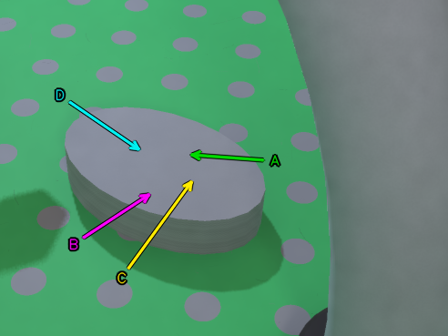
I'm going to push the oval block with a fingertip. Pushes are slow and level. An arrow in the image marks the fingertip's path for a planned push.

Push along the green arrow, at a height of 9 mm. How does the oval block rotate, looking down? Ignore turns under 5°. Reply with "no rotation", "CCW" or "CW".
CCW
